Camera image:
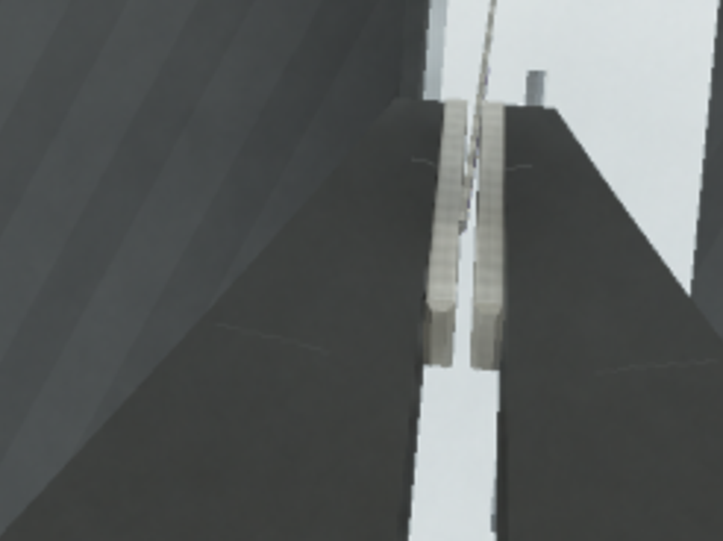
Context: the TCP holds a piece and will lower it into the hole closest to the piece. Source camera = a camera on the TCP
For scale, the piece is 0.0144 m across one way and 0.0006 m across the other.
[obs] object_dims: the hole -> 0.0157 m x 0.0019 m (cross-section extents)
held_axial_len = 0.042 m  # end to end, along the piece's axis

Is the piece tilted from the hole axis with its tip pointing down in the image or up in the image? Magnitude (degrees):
17° down

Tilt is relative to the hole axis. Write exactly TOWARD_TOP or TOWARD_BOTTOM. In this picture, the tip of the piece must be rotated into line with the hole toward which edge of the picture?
TOWARD_TOP

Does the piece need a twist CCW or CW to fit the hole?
It needs a 5° twist CCW.

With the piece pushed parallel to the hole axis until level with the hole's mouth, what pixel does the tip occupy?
[459, 136]

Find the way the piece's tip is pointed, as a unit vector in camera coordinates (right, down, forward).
[0.06, 0.20, 0.98]

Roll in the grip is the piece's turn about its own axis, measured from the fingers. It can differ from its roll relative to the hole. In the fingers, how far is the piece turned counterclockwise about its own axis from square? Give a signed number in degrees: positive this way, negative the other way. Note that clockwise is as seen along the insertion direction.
-5

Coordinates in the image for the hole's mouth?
[530, 144]

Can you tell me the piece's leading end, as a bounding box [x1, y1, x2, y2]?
[459, 84, 487, 234]

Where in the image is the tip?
[473, 158]

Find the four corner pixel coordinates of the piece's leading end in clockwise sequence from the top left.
[481, 84], [487, 84], [466, 234], [459, 233]

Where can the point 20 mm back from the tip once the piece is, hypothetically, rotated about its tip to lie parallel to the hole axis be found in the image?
[511, 214]

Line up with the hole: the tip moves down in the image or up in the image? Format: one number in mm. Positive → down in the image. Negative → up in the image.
1.0

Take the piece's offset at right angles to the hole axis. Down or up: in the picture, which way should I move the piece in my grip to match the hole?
down

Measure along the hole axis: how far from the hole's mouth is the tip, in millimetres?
10.8 mm

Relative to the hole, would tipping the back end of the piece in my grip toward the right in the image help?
Yes

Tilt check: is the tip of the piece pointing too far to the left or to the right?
right
